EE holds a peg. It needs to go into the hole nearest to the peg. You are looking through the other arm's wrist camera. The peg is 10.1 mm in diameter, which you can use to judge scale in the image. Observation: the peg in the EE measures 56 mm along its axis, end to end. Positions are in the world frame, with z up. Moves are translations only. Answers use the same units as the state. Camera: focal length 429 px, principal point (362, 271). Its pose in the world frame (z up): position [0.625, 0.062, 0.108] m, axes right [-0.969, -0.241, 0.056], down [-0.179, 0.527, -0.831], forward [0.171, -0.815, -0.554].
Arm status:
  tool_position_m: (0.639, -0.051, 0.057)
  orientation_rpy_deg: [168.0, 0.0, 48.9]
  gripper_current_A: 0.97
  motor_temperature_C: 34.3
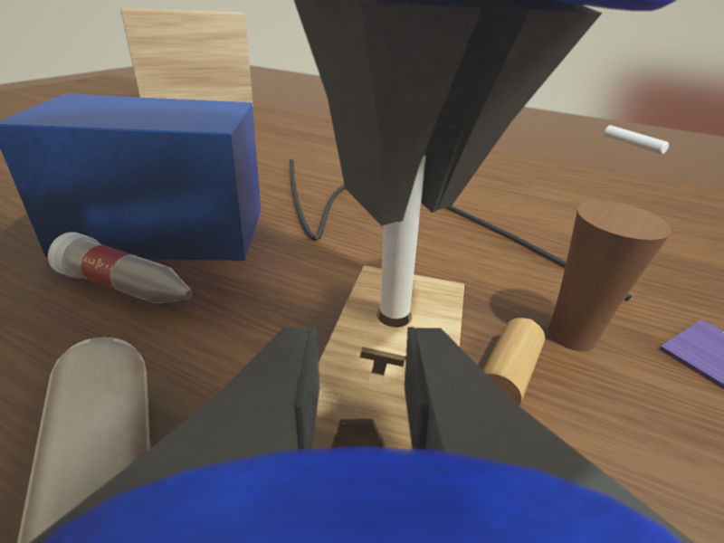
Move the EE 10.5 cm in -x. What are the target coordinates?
(0.534, -0.051, 0.057)

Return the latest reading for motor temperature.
34.3 C

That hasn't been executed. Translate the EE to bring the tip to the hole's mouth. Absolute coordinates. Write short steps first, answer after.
Now at (0.639, -0.051, 0.057)
Move by (0.000, 0.000, -0.002)
x: 0.639 + 0.000 = 0.639
y: -0.051 + 0.000 = -0.051
z: 0.057 - 0.002 = 0.055
Answer: (0.639, -0.051, 0.055)
